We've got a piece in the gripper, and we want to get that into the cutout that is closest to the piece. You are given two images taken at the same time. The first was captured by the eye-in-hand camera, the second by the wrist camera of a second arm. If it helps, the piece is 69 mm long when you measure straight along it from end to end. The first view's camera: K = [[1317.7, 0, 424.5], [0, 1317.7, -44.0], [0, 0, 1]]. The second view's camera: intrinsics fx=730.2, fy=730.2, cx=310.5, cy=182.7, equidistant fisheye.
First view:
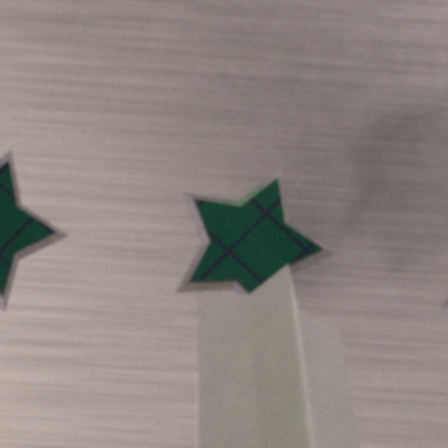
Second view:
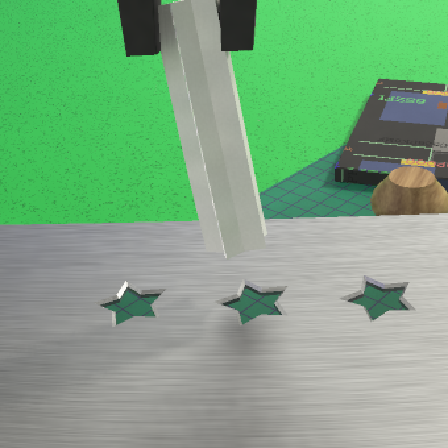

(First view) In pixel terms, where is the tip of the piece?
(261, 330)

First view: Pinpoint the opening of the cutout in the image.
(249, 246)

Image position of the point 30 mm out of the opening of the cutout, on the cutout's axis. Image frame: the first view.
(220, 334)

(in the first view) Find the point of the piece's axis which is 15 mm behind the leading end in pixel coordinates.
(267, 406)

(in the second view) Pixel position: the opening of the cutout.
(254, 301)

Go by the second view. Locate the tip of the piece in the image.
(239, 245)

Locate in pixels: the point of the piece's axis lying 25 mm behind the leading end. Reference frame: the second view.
(220, 160)

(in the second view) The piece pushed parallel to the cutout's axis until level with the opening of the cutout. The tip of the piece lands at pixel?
(243, 290)

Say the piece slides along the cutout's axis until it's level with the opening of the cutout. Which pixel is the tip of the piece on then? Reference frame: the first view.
(273, 285)

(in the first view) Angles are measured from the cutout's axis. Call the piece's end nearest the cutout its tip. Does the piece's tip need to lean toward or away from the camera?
It needs to lean away from the camera.

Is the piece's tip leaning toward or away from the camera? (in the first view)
It's leaning toward the camera.

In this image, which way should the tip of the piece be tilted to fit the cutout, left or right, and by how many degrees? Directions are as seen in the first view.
Right, 11 degrees

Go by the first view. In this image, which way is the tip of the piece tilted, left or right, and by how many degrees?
Left, 11 degrees

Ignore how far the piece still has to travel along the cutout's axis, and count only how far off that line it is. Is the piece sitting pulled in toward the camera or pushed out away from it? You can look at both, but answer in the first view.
Pushed out away from the camera, 4.2 mm.

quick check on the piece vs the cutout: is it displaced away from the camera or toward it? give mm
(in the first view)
away from the camera, 4.2 mm

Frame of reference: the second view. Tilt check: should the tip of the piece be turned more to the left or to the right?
left
